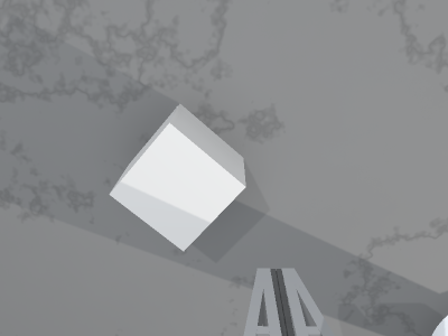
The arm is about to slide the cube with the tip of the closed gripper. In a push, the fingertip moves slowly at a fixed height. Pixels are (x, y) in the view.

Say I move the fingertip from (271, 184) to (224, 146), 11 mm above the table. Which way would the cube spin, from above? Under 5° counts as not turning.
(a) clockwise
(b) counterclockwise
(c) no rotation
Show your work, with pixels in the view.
In the view, it goes mostly left.
The center of mass is at (181, 174). Projected to the push's height, it's at (184, 166).
The push's line passes above the center of mass.
Pushing left, above the center of mass, turns it counterclockwise.
Answer: b
